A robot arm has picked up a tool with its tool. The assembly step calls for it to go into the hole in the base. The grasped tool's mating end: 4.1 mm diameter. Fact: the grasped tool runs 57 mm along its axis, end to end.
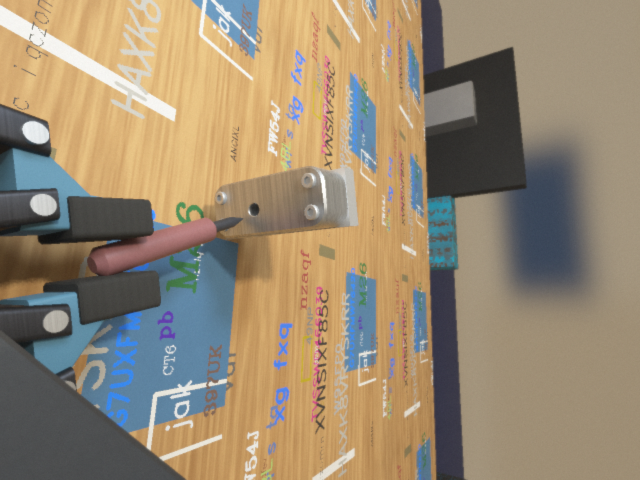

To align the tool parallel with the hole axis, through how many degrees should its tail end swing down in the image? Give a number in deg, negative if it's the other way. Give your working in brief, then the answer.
Tip at (242, 218)
50 mm back along its center line: (118, 256)
If it were straight, that would be at (114, 219)
The difference has a component of 37.7 px down in the image
At about 3.62 px/mm, that's 37.7 / 3.62 = 10.4 mm
Its tail end leans asin(10.4 / 50) = 12° that way, so its tip points up in the image
Final answer: -12

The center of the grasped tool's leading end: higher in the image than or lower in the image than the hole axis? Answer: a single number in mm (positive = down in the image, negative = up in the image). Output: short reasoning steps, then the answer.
Tip at (242, 218), hole at (253, 209)
Gap along the axis ≈ 0.2 mm
Pushed straight in, it lands at (243, 218)
Its miss has a component of 9.0 px down in the image
Scale that way ≈ 2.54 px/mm
Offset = 9.0 / 2.54 = 3.5 mm
Final answer: 3.5

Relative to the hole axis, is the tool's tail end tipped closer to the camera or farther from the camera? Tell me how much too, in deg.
Farther, 1 deg

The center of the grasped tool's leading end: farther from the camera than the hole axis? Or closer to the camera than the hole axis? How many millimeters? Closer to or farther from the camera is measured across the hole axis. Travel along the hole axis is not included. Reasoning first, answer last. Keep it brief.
Tip at (242, 218), hole at (253, 209)
Gap along the axis ≈ 0.2 mm
Pushed straight in, it lands at (243, 218)
Its miss has a component of 10.8 px farther from the camera
Scale that way ≈ 1.92 px/mm
Offset = 10.8 / 1.92 = 5.6 mm
Final answer: Farther, 5.6 mm

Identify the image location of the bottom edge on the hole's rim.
(253, 216)

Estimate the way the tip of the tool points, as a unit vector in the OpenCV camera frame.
[0.51, -0.26, 0.82]
